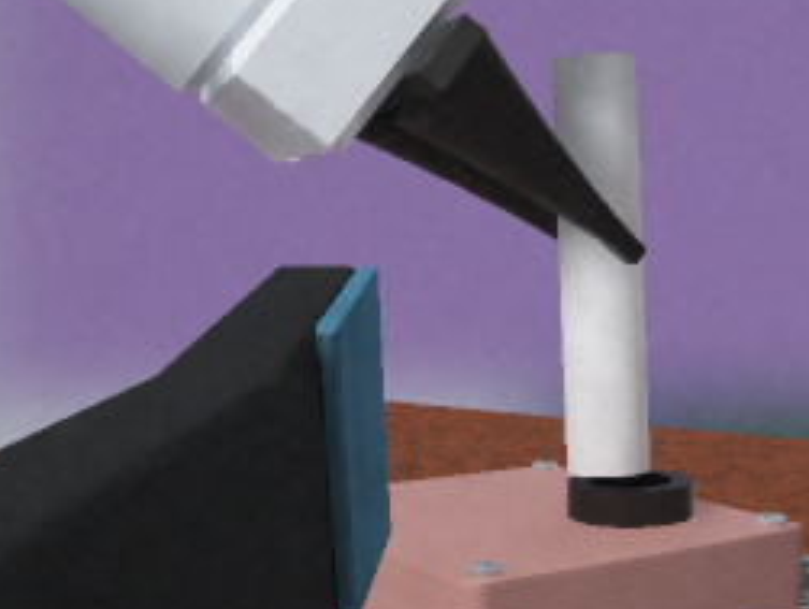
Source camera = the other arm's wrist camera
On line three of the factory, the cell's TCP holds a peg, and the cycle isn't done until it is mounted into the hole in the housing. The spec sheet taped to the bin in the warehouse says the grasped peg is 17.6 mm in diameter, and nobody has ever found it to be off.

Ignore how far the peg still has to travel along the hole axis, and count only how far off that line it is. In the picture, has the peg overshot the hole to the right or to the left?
It has overshot to the left.
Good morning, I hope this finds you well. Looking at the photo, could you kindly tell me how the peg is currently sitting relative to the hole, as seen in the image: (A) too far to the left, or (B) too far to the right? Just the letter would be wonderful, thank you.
A
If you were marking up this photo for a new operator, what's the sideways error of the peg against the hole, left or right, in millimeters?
Left, 4.7 mm
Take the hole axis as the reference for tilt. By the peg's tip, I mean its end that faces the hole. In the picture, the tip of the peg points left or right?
right
